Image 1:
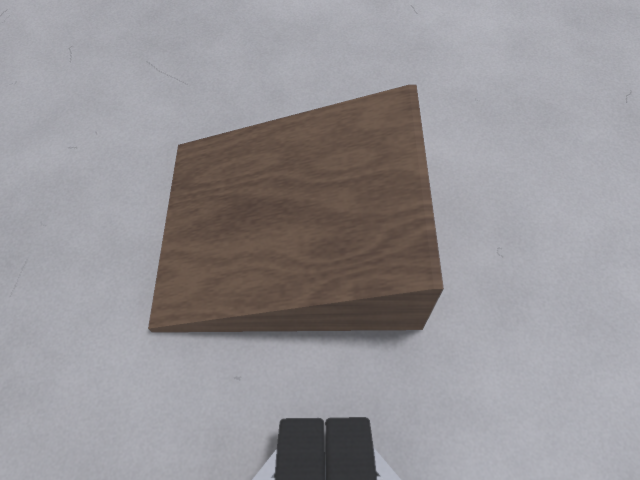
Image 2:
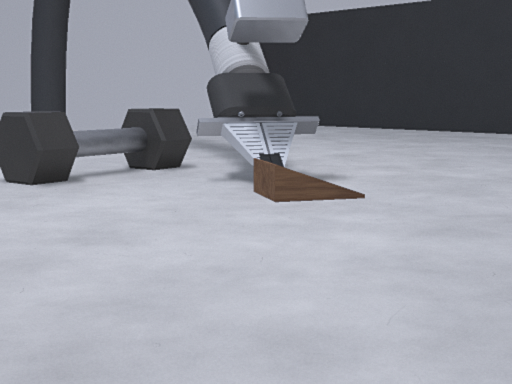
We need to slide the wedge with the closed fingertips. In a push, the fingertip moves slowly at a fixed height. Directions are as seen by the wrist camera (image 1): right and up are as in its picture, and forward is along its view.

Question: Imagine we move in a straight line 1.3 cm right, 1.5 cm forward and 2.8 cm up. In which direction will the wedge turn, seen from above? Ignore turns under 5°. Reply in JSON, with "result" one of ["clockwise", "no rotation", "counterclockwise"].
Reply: {"result": "counterclockwise"}
